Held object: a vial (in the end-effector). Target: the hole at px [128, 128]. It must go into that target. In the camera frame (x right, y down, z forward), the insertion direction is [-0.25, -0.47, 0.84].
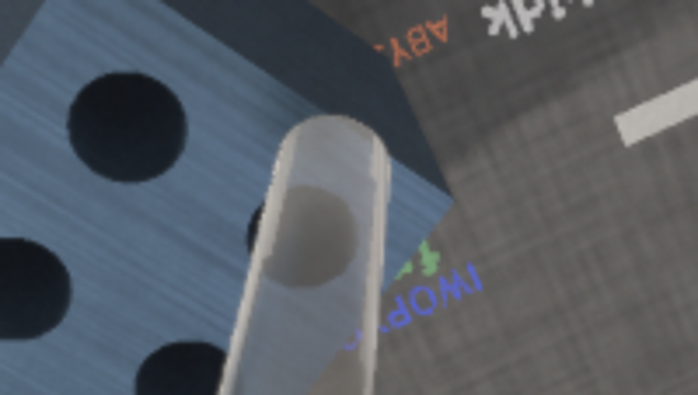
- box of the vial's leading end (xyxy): [282, 117, 385, 213]

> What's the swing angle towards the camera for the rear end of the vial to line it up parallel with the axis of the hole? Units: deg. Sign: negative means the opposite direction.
-1.2
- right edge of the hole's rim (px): (187, 118)
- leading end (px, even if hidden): (333, 166)

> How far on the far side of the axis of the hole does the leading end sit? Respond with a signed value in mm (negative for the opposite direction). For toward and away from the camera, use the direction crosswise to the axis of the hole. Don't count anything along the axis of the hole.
4.4

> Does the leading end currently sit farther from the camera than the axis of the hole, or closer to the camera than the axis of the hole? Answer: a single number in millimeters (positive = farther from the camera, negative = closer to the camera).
4.4
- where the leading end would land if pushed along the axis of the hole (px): (324, 136)
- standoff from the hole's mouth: 9.1 mm
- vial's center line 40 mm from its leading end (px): (307, 332)
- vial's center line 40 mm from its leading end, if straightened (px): (387, 329)
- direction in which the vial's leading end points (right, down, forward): [-0.08, -0.48, 0.87]

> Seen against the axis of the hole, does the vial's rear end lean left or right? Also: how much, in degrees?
left, 9.6°
